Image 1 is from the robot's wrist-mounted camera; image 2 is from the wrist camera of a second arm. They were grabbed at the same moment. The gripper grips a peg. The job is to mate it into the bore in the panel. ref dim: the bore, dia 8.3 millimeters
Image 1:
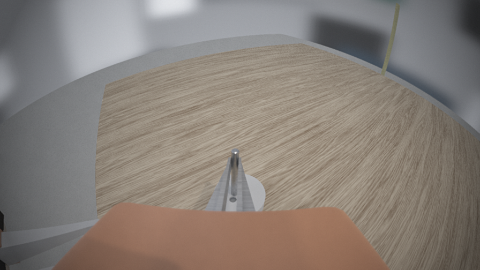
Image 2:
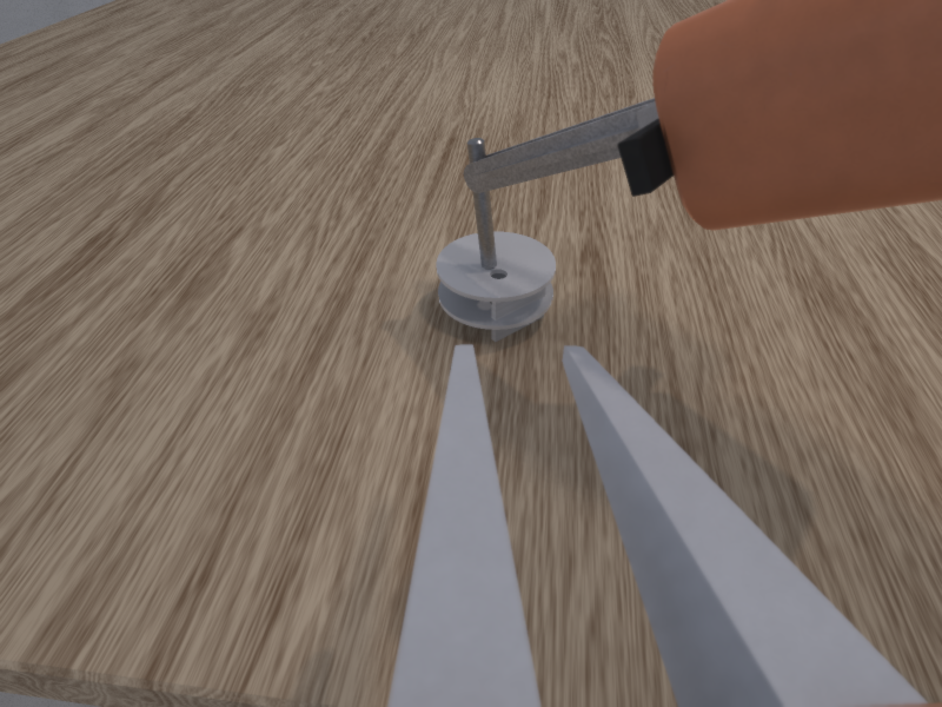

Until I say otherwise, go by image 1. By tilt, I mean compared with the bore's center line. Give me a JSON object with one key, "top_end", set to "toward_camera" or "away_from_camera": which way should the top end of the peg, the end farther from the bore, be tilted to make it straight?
{"top_end": "toward_camera"}

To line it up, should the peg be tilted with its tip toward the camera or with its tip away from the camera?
Tilt it 9° with its tip away from the camera.

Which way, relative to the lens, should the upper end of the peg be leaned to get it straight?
Toward the lens

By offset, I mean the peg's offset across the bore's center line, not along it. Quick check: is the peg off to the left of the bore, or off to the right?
It's off to the right.

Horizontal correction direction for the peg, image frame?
left

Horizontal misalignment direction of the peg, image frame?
right

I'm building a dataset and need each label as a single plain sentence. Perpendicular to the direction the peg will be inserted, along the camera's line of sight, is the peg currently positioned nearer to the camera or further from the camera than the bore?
It is positioned further from the camera.

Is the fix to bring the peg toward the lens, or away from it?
Toward the lens, 6.8 mm.

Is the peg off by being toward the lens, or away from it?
Away from the lens, 6.8 mm.

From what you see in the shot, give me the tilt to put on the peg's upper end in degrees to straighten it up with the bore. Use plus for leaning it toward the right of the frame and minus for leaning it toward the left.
-3°
